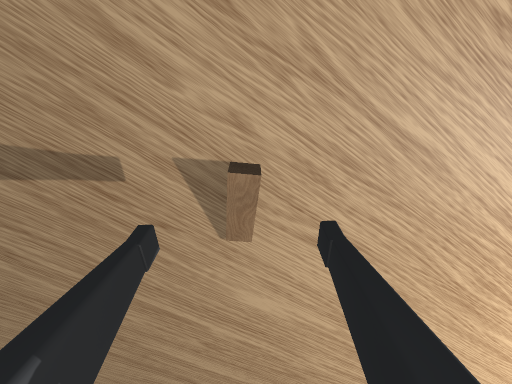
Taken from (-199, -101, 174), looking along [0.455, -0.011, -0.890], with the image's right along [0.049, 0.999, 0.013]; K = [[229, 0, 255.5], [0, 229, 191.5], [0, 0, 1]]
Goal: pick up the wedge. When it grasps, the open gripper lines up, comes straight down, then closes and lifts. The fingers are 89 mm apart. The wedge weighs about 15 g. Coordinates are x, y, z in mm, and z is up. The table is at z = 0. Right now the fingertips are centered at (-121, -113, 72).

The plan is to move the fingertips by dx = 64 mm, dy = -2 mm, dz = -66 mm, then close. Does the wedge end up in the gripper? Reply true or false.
false
